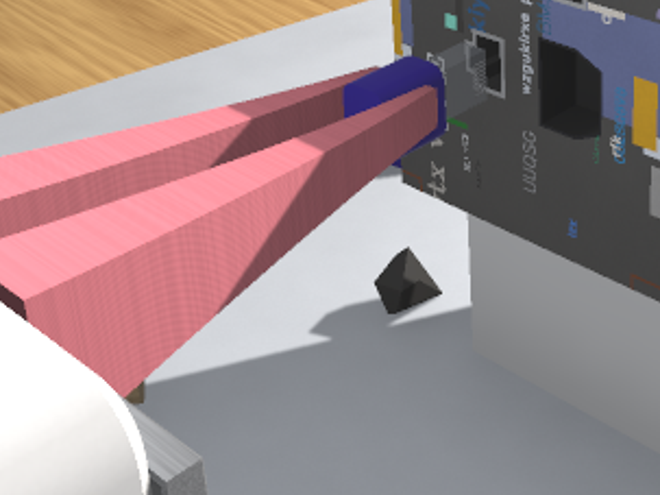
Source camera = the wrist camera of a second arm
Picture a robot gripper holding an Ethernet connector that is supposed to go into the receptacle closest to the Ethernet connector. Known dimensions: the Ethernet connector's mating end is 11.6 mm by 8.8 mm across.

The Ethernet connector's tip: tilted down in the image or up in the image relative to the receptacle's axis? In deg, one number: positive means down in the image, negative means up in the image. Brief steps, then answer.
Tip at (475, 70)
10 mm back along its center line: (443, 86)
If it were straight, that would be at (443, 86)
The difference has a component of 0.1 px down in the image
At about 4.8 px/mm, that's 0.1 / 4.8 = 0.0 mm
Its tail end leans asin(0.0 / 10) = 0° that way
Answer: 0
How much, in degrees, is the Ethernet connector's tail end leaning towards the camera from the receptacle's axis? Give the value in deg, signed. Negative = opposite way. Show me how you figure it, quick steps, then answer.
If it were straight, the Ethernet connector would be seen about 49° from end-on
It's seen about 49° from end-on
Its tail end leans 49 - 49 = 0°
Answer: 0
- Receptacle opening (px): (488, 63)
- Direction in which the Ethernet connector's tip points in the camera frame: [0.67, -0.31, 0.67]
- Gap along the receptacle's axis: 4.2 mm
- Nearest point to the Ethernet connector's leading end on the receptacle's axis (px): (475, 70)
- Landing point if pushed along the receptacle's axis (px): (488, 63)
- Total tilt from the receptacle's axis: 0 degrees
